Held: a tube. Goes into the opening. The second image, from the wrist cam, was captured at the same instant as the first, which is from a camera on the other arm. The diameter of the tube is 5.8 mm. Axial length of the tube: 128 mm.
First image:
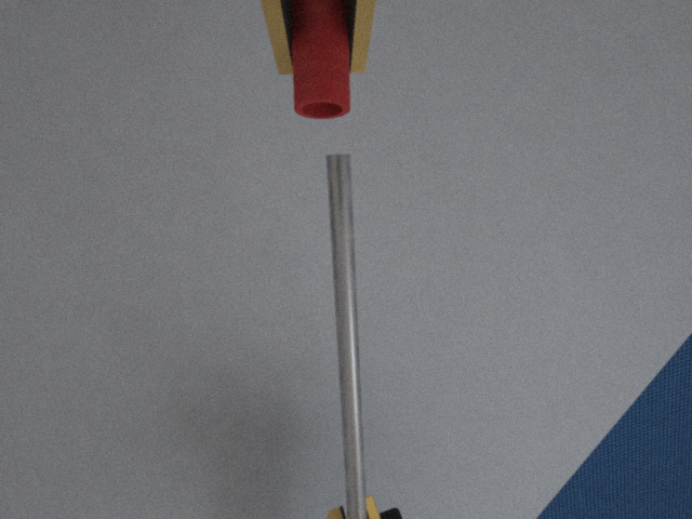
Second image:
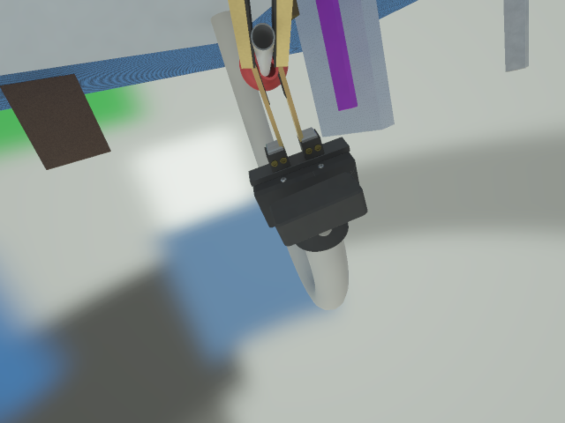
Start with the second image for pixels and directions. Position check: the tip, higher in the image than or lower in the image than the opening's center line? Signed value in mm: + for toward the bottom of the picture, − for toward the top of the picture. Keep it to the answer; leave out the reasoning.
0.0
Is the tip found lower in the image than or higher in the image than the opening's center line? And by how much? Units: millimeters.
0.0 mm
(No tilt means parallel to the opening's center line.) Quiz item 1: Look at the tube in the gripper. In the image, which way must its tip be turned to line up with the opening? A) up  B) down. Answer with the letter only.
A
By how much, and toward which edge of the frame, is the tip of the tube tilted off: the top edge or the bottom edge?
8.0° toward the bottom edge
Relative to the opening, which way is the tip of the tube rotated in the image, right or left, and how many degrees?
Right, 4.5 degrees
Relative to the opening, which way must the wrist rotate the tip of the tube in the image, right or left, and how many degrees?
Left, 4.5 degrees
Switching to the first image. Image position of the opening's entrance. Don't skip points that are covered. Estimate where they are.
[322, 109]
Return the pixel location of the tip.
[338, 154]
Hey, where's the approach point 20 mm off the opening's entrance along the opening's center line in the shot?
[325, 198]
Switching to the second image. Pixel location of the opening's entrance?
[269, 69]
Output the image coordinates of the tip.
[265, 71]
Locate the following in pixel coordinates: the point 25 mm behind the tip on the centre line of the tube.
[264, 68]
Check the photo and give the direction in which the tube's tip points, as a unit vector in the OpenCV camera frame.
[-0.05, -0.38, 0.93]
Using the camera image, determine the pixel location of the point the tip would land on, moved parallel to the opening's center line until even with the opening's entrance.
[263, 69]
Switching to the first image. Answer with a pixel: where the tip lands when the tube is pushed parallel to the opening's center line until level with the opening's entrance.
[337, 111]
